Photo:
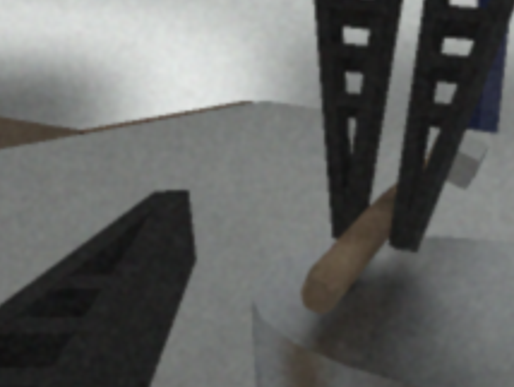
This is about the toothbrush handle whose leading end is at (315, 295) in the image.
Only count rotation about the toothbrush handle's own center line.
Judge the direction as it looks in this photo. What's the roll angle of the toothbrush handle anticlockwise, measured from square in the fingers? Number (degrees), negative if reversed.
-18.5

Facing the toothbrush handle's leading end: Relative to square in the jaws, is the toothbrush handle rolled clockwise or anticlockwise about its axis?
Clockwise
